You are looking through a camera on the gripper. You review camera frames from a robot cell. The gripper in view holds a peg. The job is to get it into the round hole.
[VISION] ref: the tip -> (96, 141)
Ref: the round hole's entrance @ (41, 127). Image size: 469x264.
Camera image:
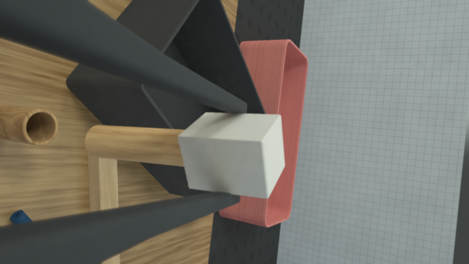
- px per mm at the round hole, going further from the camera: 1.8

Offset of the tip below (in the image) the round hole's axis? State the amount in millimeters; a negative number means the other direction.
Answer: +3.1

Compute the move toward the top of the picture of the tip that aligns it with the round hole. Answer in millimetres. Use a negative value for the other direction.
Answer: +3.1
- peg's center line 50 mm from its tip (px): (184, 148)
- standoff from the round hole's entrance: 43.2 mm
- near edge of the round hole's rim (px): (26, 124)
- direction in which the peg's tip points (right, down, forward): [-0.92, -0.05, 0.40]
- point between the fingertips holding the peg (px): (237, 152)
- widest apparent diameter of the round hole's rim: 31 px
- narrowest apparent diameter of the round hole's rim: 29 px
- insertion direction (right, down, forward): [-0.88, -0.09, 0.47]
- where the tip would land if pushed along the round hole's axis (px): (41, 133)

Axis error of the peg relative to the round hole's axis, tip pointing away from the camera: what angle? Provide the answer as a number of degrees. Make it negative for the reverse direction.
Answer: -4

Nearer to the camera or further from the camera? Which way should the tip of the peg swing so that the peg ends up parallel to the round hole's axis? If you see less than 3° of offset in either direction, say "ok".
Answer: further

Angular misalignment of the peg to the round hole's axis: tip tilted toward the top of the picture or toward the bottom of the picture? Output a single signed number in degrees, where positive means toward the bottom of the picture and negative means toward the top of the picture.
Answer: +3

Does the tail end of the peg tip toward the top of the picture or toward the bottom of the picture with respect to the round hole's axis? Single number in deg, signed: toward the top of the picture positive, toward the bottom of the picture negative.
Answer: +3
